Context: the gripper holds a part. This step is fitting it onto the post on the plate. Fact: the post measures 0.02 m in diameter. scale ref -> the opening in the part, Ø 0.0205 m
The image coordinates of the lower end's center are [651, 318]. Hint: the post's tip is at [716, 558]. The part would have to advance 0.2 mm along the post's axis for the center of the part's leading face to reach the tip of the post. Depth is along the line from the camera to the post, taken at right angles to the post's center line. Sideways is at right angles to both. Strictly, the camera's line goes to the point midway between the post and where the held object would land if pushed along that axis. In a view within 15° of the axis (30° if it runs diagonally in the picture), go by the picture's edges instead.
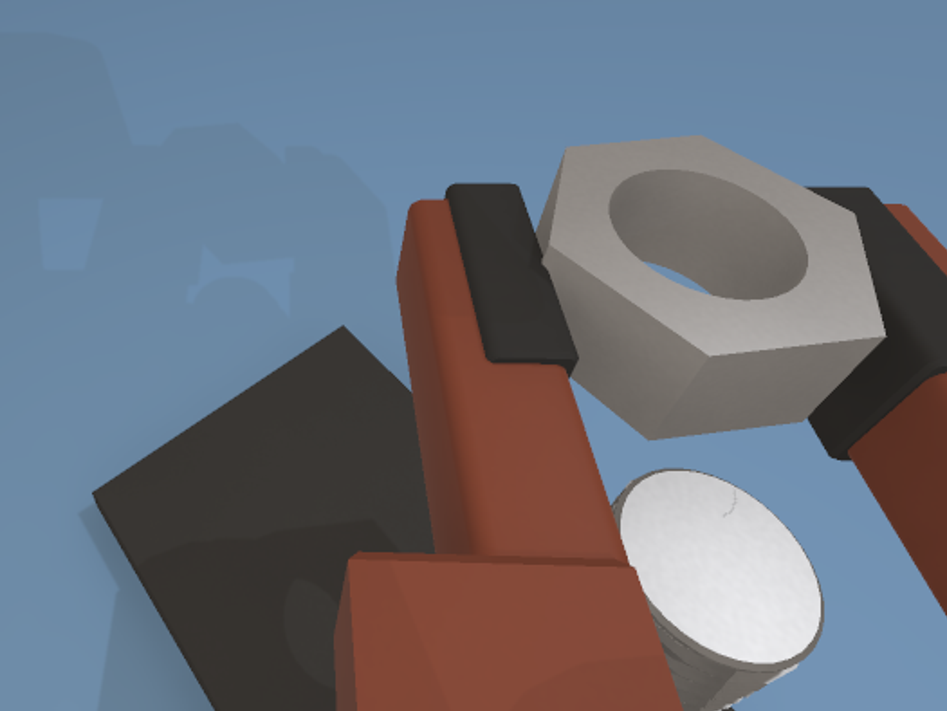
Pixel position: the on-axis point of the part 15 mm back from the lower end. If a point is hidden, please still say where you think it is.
[697, 240]

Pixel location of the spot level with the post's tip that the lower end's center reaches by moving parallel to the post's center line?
[650, 320]

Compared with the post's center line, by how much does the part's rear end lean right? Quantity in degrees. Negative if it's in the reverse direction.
0

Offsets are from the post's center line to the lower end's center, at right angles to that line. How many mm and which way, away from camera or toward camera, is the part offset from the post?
23.1 mm away from the camera.

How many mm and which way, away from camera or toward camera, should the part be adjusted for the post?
23.1 mm toward the camera.
